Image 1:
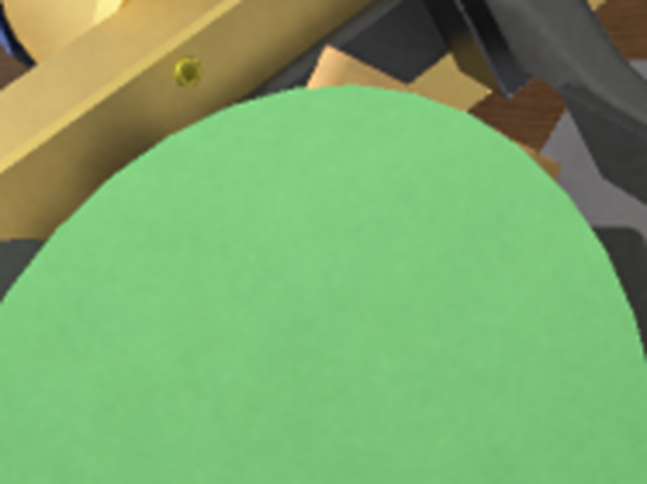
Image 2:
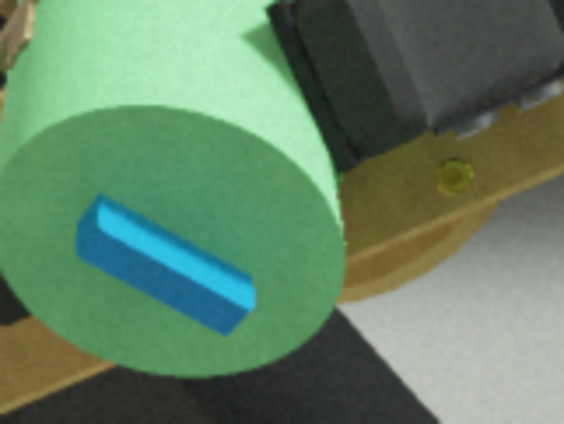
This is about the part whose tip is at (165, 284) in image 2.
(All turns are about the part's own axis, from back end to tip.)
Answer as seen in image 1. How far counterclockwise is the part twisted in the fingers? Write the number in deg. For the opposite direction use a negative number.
-28
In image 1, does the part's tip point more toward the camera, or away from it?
away
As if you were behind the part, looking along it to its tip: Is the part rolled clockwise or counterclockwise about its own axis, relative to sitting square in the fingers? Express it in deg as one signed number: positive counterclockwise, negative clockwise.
-28
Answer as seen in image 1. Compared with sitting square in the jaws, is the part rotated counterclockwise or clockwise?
clockwise
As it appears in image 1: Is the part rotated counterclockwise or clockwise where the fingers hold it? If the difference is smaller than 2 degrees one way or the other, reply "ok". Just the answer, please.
clockwise
